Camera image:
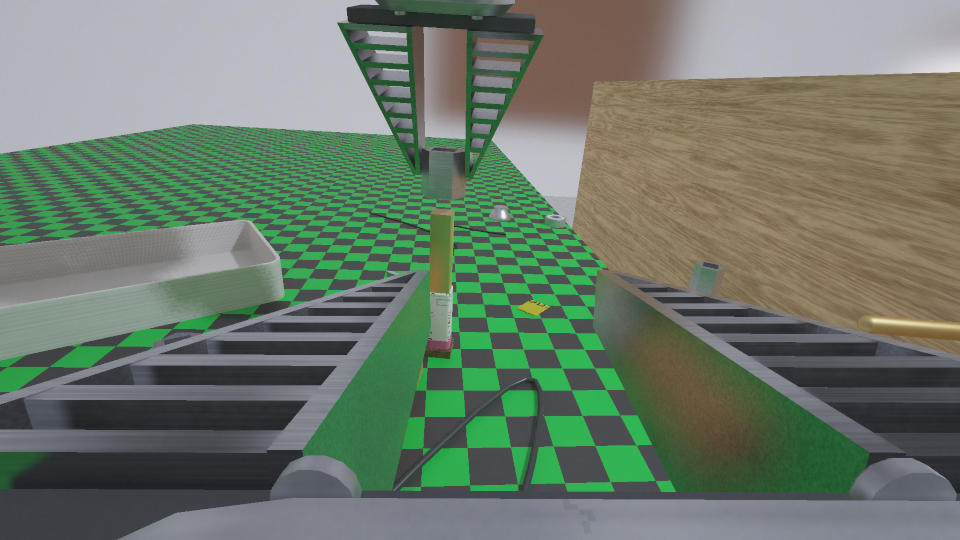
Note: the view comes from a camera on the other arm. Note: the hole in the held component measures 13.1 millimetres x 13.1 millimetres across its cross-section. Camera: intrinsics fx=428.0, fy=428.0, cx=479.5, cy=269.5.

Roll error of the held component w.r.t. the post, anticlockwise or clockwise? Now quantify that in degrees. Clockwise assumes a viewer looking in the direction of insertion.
0°
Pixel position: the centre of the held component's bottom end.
[443, 195]
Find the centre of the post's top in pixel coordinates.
[442, 211]
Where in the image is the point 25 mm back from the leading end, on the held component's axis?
[444, 150]
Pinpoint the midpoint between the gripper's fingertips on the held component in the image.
[444, 171]
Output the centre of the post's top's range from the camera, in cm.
25.5 cm
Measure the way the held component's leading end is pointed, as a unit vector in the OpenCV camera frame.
[-0.06, 0.92, 0.39]
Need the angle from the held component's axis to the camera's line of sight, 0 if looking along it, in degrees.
77°
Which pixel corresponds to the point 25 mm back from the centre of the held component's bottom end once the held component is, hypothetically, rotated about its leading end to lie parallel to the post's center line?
[444, 150]
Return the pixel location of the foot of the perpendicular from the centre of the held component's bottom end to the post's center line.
[443, 195]
